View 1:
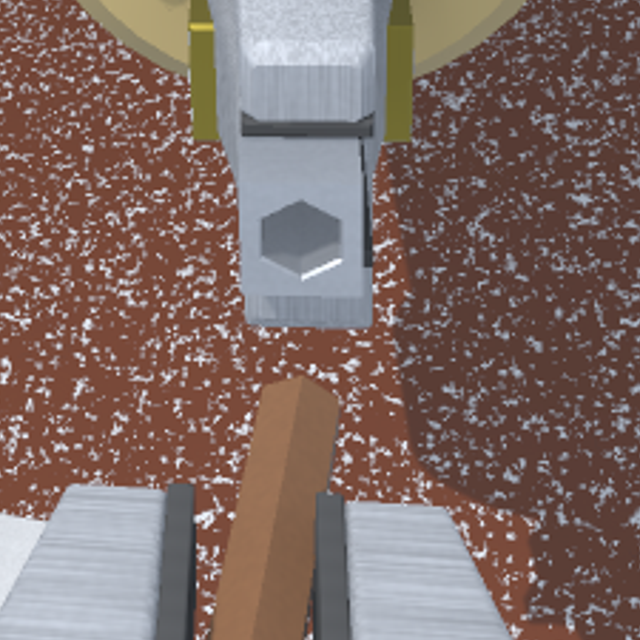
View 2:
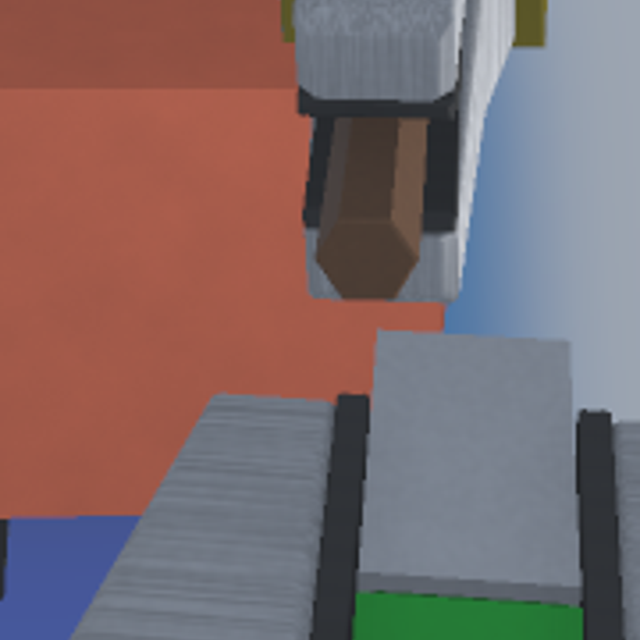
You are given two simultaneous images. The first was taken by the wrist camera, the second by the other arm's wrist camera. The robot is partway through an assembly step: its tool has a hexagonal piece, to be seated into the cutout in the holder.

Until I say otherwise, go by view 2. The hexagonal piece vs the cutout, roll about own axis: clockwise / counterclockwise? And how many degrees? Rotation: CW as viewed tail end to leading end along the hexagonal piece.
clockwise, 3°
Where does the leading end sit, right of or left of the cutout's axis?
left
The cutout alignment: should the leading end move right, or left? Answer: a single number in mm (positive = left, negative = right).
-7.2
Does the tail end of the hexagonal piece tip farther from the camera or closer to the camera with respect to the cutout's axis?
farther
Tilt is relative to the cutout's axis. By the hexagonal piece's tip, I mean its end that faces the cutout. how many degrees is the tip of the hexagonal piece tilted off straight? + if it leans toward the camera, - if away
+9°
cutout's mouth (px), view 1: x=300, y=240
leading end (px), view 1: x=301, y=408
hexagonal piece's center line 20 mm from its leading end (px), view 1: x=262, y=611
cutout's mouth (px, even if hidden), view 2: x=471, y=401
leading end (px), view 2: x=366, y=261
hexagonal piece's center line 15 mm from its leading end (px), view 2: x=378, y=147
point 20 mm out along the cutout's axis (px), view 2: x=474, y=187
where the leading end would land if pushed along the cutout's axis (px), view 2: x=354, y=397
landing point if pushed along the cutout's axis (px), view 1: x=298, y=308
